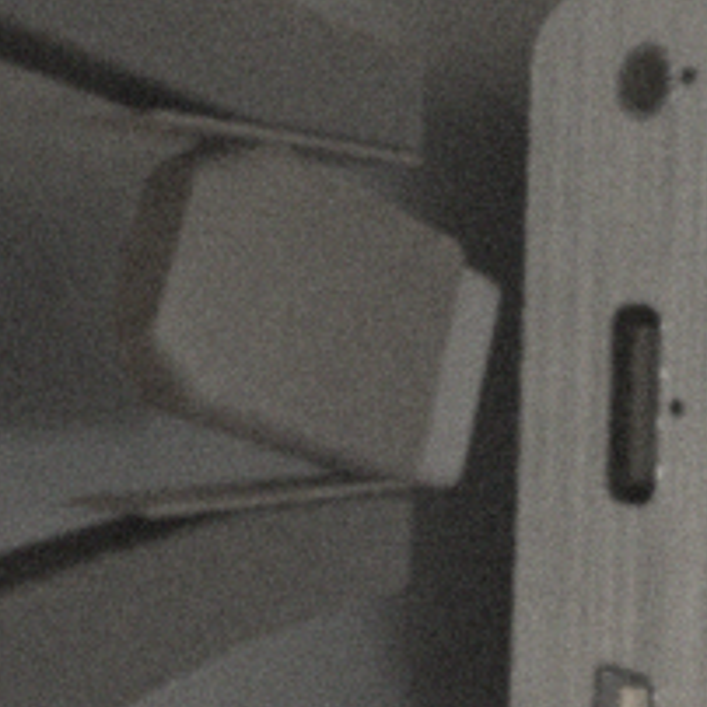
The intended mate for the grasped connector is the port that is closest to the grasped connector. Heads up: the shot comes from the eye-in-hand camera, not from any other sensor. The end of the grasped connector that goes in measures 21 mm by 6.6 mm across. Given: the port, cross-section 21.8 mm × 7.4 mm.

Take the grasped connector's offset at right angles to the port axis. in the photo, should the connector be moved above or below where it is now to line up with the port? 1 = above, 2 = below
2
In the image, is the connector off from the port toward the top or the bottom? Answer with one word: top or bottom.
top
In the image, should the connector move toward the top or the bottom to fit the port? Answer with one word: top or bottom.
bottom
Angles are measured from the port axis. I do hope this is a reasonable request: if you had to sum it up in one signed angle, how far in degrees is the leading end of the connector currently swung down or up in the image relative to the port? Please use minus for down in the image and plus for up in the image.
-15°
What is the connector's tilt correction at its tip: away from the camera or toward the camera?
The tip needs 13° toward the camera.
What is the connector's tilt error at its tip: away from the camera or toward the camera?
The tip is off by 13° away from the camera.
